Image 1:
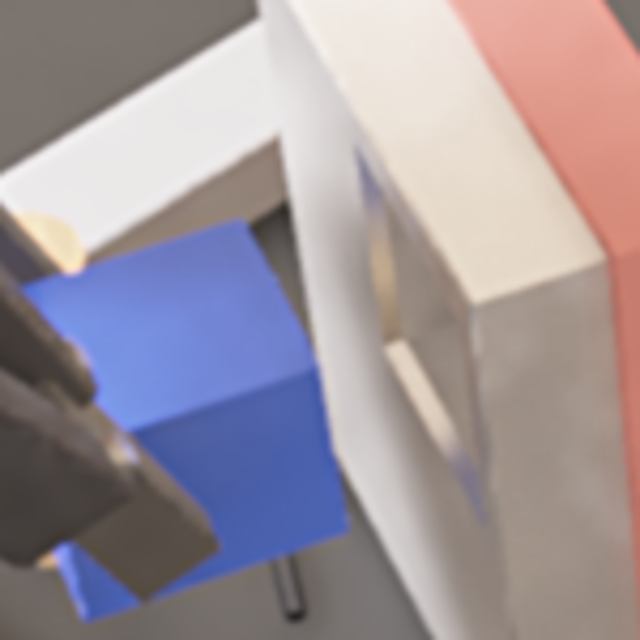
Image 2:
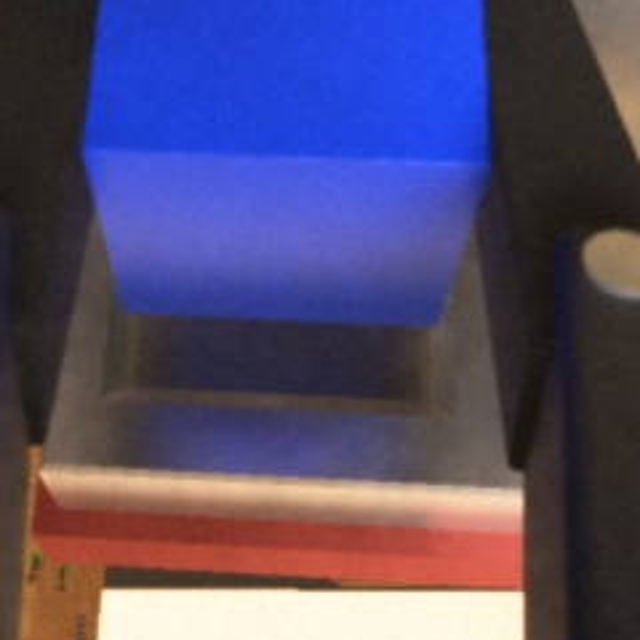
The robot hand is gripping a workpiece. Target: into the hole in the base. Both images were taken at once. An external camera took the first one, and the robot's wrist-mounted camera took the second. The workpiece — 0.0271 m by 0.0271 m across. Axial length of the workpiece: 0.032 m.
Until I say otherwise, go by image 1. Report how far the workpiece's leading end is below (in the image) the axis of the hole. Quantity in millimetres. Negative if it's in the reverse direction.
0

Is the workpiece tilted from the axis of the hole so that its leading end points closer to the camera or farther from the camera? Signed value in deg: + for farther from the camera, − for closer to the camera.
0.0

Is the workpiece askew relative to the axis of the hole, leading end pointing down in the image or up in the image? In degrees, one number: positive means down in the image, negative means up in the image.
0.0
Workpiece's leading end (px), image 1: [295, 375]
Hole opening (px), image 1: [419, 334]
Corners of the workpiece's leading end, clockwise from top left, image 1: [241, 217], [321, 365], [349, 532], [271, 384]
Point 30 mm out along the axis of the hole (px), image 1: [174, 415]
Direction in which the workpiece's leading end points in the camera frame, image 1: [0.90, -0.32, 0.28]
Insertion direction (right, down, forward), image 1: [0.90, -0.32, 0.28]
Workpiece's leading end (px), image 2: [283, 178]
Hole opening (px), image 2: [281, 242]
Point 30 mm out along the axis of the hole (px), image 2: [286, 101]
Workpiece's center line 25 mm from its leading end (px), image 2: [288, 37]
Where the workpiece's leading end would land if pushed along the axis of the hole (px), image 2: [281, 242]
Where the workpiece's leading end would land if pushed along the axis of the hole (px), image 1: [419, 334]
